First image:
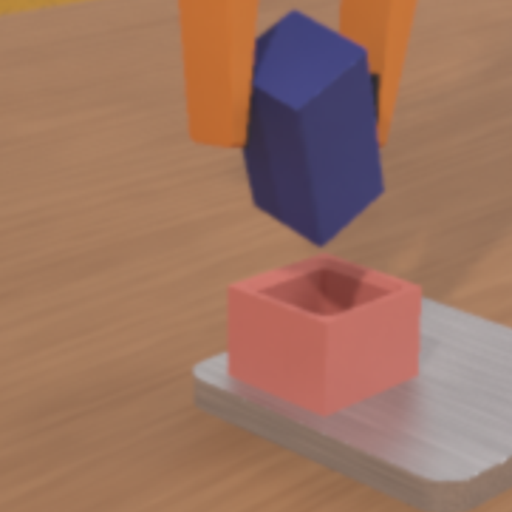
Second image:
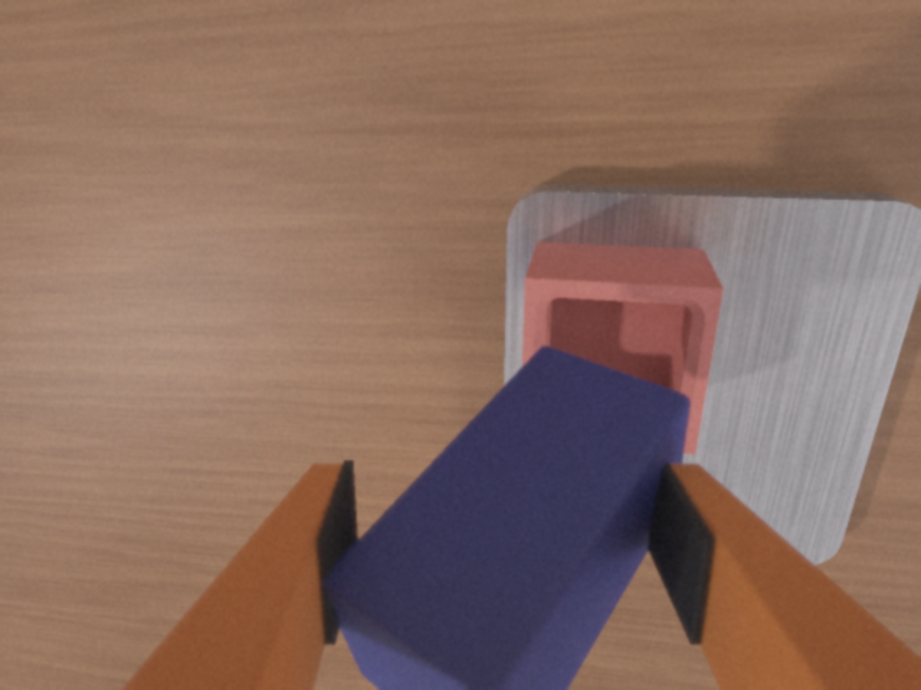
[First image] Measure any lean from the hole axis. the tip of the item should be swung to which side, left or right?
left

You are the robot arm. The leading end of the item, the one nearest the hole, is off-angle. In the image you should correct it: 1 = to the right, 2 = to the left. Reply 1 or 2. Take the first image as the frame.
2

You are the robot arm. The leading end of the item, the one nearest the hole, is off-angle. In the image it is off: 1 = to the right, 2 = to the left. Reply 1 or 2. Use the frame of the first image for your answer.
1

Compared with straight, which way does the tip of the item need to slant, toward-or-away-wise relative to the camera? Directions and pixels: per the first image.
Toward the camera

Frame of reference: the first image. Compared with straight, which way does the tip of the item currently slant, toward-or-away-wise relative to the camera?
Away from the camera

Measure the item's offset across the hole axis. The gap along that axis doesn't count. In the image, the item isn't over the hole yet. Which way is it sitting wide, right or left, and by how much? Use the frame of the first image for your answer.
Left, 2.1 mm
